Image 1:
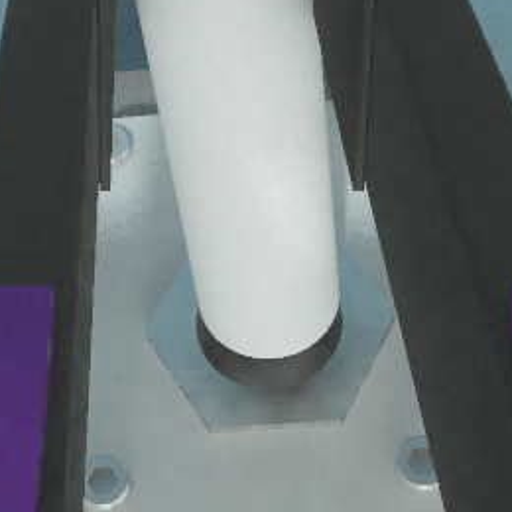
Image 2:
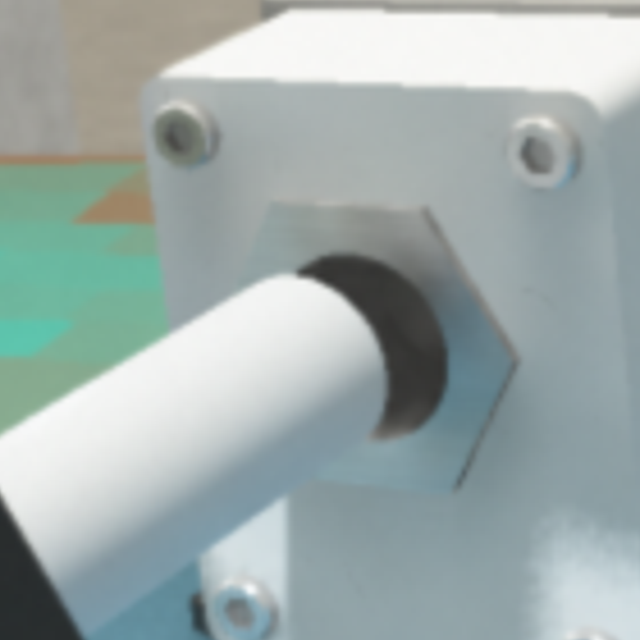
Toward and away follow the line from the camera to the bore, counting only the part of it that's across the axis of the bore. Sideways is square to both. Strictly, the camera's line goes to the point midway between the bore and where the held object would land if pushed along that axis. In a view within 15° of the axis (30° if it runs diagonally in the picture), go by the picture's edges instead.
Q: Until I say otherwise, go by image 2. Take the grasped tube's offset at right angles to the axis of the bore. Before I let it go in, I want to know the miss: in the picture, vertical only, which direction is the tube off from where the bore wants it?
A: Up
